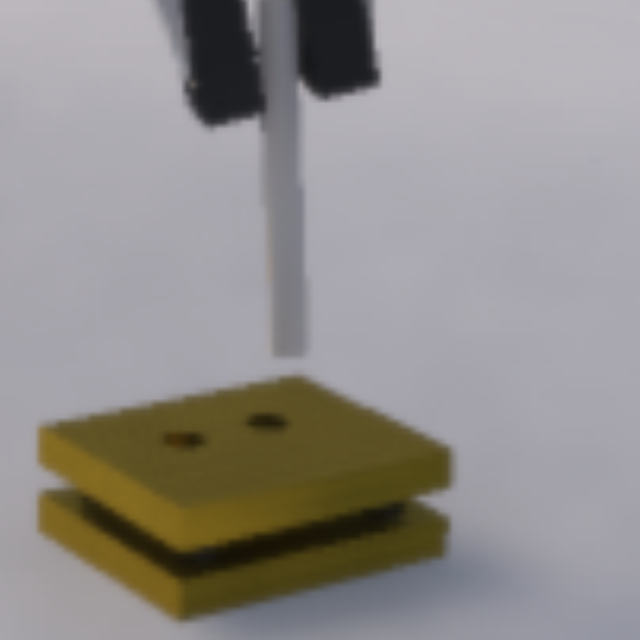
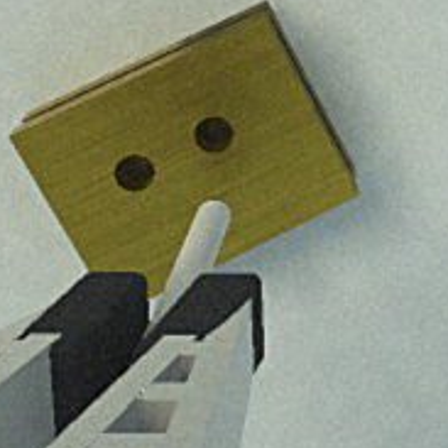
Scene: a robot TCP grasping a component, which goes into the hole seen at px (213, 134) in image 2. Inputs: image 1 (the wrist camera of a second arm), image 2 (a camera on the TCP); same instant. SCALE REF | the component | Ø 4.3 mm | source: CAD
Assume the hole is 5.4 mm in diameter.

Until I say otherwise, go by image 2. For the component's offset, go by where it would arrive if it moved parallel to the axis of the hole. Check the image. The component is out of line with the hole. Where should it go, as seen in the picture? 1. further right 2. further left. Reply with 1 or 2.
2
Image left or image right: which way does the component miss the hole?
Image right
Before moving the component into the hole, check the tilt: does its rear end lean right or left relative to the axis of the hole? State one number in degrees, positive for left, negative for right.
4
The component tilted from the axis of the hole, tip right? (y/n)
Yes
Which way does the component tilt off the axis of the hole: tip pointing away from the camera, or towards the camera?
Towards
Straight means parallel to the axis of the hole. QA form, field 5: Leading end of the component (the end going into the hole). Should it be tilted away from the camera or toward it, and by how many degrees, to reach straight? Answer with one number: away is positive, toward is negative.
6°
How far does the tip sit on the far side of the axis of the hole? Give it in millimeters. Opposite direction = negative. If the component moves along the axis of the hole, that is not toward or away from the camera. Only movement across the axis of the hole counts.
7.4
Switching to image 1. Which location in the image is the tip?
[289, 351]
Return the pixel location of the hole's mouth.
[267, 422]
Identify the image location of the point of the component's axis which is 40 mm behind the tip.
[276, 15]
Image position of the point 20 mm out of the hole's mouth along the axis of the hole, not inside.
[274, 260]
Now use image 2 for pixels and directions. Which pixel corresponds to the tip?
[214, 215]
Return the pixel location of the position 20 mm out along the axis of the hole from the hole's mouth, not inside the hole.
[202, 178]
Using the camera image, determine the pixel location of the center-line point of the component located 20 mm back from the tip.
[185, 285]
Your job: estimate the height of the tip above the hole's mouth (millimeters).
11.6 mm
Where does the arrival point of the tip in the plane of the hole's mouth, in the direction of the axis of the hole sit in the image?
[220, 188]
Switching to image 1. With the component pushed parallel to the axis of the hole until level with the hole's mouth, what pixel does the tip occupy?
[285, 445]
